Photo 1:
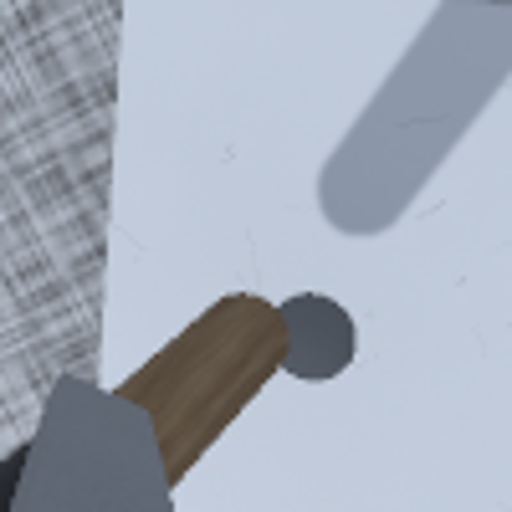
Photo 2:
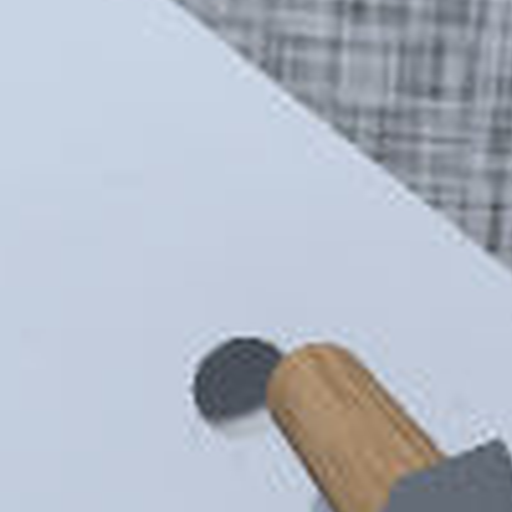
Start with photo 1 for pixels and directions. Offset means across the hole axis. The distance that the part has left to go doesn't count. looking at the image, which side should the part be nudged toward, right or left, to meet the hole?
right
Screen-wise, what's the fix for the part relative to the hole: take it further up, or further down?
Take it further down on the screen.
